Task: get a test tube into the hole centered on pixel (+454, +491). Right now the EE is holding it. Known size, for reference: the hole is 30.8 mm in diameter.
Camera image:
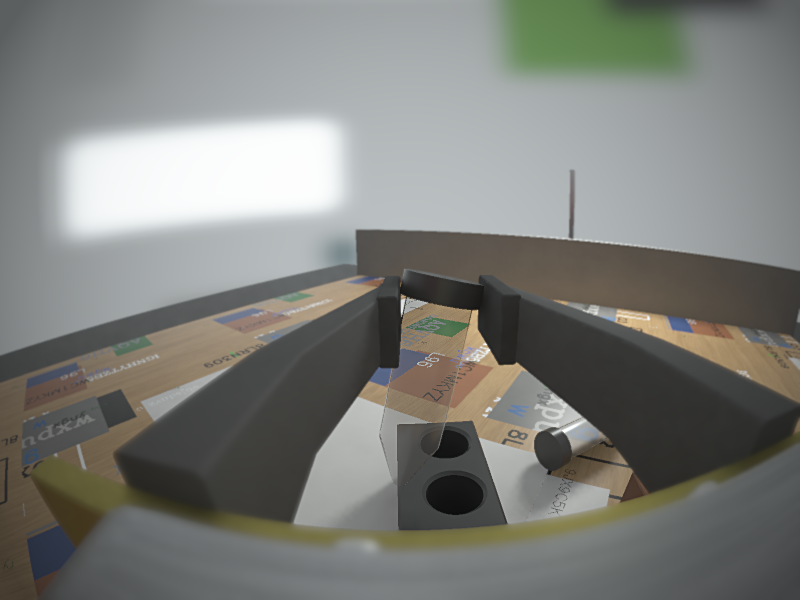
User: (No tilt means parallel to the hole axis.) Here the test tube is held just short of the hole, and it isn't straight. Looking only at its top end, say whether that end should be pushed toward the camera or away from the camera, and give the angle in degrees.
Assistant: Toward the camera, 8.8°
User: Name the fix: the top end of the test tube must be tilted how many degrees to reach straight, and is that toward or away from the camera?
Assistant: 8.8 degrees toward the camera
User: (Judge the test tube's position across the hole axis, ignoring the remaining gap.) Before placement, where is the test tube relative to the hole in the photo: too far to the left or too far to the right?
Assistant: It's too far to the left.
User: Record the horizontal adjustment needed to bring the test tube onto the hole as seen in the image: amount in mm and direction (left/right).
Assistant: 28.2 mm right
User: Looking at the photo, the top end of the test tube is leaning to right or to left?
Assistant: right
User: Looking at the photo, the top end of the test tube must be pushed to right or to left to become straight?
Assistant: left
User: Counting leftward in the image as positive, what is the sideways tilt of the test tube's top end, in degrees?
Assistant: -11.6°
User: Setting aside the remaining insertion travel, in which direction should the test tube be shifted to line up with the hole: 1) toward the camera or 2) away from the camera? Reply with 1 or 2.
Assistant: 2
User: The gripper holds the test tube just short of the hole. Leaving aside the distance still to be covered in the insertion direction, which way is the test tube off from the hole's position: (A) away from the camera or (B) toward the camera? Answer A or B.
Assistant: B
